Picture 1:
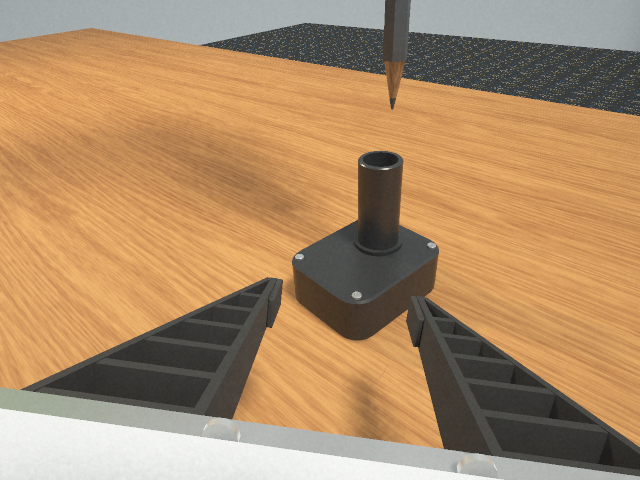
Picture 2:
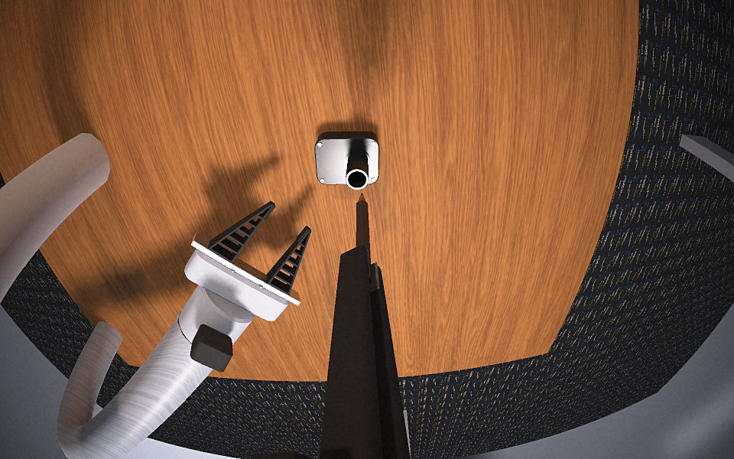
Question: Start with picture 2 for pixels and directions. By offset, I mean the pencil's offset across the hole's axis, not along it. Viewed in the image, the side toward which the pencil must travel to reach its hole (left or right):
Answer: Left

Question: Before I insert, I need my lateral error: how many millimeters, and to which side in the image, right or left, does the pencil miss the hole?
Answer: 4.0 mm, right

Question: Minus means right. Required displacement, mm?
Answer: 4.0 mm

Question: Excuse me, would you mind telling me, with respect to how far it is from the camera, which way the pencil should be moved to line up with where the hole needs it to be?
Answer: Nearer the camera

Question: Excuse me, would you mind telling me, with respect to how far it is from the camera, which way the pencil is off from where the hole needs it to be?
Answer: Too far from the camera

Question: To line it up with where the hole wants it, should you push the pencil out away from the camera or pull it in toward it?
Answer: Pull in
